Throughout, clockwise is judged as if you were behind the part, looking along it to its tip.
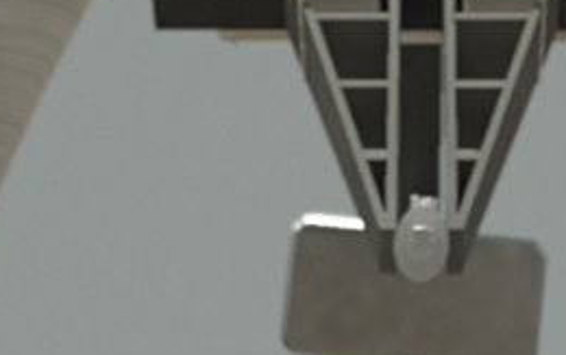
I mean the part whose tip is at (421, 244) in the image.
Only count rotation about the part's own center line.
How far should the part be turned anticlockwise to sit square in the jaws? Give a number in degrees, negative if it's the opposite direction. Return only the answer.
-4
